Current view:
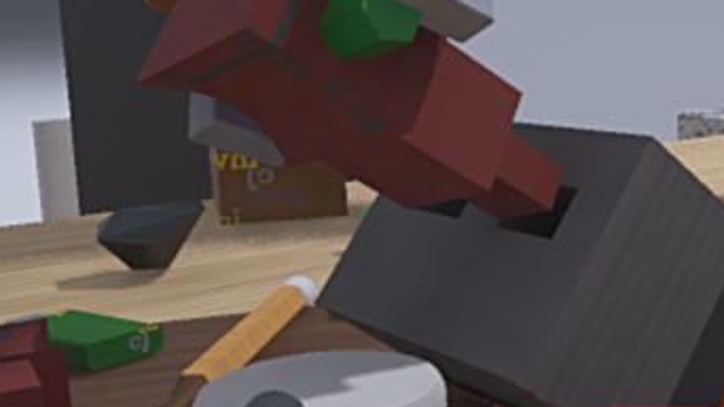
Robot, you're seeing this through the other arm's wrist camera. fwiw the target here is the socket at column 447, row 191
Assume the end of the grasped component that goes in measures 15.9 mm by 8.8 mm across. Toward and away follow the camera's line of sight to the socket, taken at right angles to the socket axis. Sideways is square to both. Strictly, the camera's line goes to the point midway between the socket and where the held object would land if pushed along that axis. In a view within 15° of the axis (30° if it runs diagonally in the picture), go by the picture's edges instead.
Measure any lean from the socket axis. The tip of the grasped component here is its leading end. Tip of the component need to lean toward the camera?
No
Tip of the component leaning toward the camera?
Yes
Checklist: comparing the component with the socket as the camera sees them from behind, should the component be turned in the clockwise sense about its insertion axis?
Yes
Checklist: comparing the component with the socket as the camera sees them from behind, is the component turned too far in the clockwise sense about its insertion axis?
No
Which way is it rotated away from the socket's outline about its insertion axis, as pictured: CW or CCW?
CCW
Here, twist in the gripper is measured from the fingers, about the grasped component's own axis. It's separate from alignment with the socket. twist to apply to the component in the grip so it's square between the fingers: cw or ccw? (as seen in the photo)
ccw
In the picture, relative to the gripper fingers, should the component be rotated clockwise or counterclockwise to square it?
It should be rotated counterclockwise.
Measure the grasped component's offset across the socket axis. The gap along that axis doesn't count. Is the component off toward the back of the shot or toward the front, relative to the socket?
Toward the front
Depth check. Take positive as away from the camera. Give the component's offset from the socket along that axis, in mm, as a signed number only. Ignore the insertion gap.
-27.3
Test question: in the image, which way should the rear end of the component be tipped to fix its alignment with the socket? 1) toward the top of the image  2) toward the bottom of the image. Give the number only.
1
